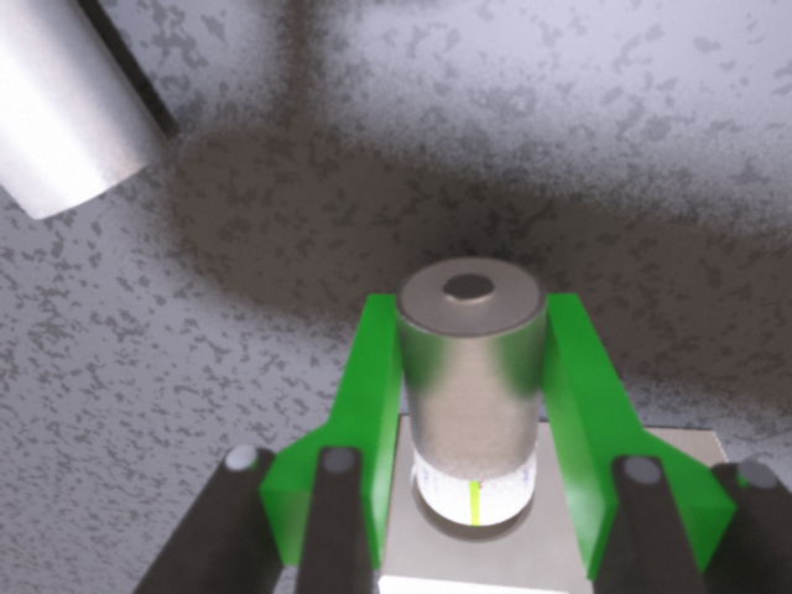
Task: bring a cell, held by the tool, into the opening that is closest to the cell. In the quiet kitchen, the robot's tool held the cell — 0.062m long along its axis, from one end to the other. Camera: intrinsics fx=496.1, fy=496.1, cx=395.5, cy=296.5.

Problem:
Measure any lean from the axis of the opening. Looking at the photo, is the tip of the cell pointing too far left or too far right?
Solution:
It's pointing too far right.
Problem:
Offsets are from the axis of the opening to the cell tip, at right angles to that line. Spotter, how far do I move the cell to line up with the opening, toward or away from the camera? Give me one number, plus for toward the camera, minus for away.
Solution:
-4.3 mm
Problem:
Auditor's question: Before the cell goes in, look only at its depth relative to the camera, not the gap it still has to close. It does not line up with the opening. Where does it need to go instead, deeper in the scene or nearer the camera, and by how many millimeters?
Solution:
Deeper in the scene, 4.3 mm
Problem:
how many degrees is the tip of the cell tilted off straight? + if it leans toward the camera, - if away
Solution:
+4°
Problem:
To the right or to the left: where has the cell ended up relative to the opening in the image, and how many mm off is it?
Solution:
To the right, 0.7 mm
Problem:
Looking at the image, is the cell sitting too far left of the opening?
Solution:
No
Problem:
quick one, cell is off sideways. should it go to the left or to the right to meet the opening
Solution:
to the left
